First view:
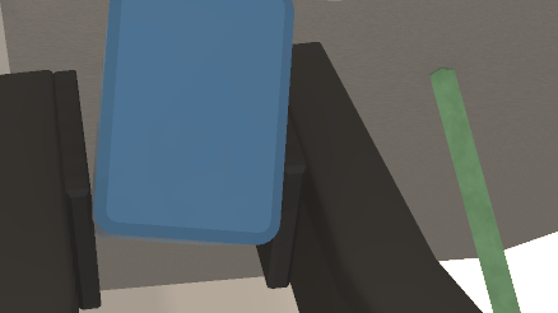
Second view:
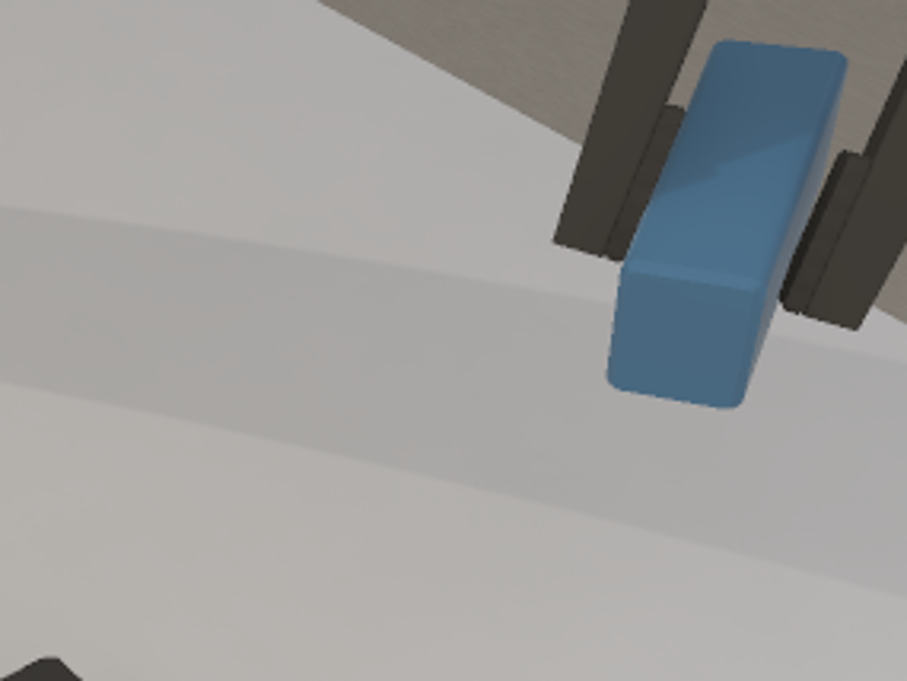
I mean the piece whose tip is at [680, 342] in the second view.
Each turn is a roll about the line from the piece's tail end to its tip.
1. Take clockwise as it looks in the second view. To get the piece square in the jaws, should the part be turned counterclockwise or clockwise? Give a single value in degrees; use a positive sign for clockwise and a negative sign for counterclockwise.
10
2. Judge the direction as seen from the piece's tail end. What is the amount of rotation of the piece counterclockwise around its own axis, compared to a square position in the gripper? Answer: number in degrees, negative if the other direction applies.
-10
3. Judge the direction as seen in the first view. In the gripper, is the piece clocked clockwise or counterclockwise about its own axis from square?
clockwise
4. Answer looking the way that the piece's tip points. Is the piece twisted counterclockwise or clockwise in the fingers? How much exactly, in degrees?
clockwise, 10°
